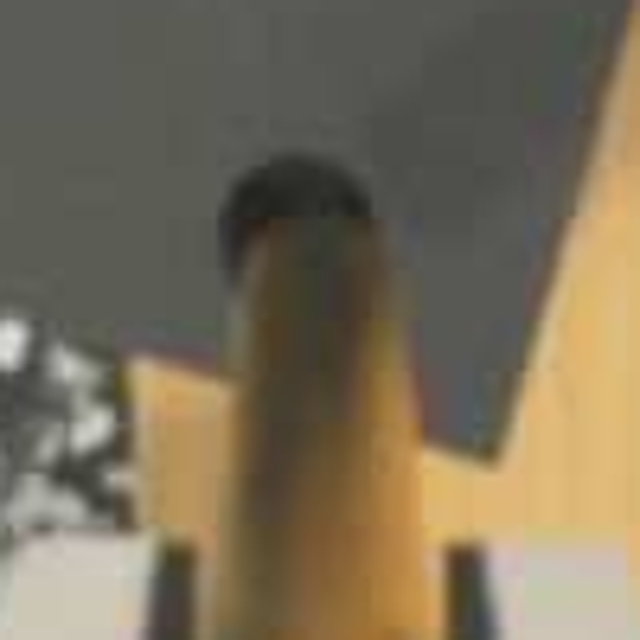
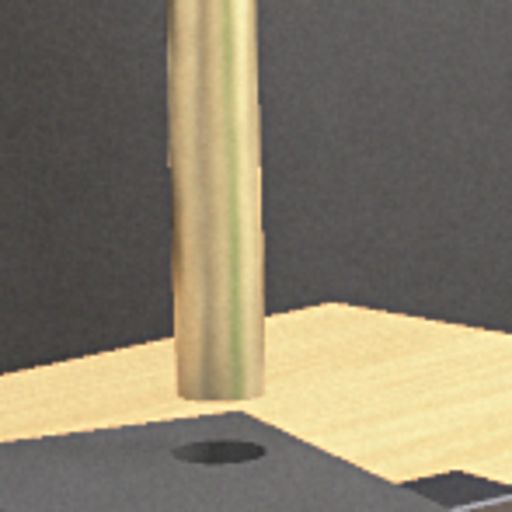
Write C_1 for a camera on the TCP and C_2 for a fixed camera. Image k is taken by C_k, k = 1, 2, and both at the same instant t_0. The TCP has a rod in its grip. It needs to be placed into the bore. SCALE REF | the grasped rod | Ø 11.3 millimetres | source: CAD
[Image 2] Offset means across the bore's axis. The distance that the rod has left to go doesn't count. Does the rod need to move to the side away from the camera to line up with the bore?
No

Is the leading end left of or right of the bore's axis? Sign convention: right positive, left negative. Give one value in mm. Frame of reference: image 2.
+0.5

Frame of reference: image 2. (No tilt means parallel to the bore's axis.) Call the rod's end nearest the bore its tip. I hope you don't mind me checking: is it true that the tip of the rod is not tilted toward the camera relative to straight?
No

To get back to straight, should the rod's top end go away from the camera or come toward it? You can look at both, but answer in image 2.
Toward

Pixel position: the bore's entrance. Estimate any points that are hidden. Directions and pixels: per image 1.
(297, 236)

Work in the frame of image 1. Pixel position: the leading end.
(320, 290)

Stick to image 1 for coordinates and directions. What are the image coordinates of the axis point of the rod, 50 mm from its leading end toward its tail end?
(320, 556)

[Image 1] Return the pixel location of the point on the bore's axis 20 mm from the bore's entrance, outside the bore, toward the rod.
(286, 304)

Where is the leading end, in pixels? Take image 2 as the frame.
(221, 393)

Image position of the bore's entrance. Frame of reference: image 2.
(219, 452)

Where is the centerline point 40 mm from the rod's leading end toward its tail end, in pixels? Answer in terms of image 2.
(212, 74)

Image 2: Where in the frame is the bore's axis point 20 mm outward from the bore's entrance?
(213, 292)

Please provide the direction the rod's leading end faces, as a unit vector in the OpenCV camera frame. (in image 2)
[0.03, 1.00, 0.03]

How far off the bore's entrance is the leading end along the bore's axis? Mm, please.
6.7 mm

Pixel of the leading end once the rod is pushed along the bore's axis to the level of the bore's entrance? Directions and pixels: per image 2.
(223, 446)

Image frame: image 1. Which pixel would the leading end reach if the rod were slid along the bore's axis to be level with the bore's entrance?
(322, 267)

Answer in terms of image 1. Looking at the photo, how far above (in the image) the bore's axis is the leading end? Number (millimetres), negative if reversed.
-2.3
